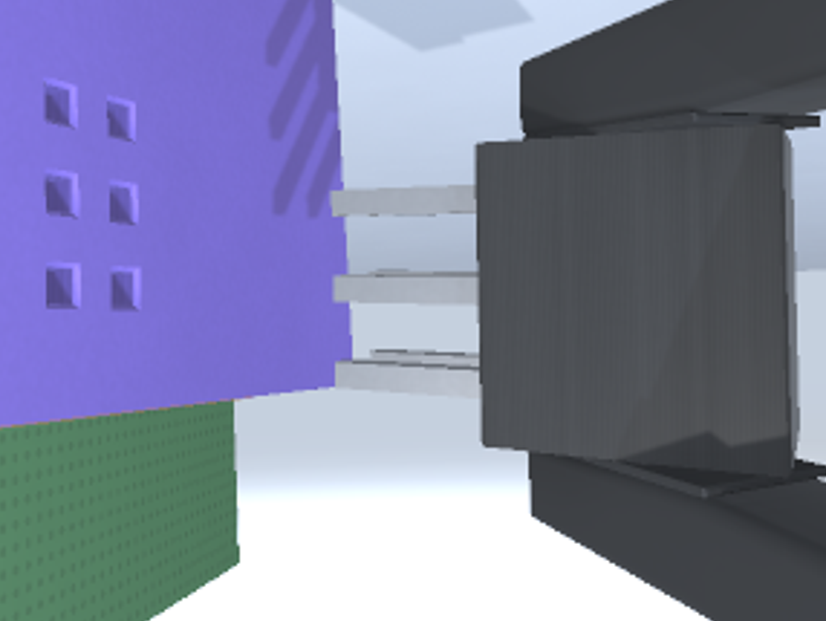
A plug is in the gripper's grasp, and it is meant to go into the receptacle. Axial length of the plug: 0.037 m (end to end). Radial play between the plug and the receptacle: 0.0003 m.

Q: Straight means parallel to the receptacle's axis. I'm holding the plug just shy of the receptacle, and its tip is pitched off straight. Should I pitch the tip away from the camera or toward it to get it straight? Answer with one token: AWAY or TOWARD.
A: AWAY

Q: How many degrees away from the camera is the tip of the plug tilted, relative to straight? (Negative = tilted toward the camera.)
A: -2°

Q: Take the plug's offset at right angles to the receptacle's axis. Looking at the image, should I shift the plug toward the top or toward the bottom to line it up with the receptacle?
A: Shift it toward the top of the image.

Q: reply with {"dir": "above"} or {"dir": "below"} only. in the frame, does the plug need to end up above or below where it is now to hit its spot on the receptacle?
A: {"dir": "above"}

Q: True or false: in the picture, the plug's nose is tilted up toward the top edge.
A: True

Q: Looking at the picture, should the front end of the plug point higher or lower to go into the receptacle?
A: lower

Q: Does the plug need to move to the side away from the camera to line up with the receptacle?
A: No

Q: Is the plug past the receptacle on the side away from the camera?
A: Yes

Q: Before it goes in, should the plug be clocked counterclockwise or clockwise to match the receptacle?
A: clockwise

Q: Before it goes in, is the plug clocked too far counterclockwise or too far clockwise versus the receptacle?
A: counterclockwise

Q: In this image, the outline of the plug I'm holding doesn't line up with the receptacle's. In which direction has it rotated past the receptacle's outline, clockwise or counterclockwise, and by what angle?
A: Counterclockwise, 5°.
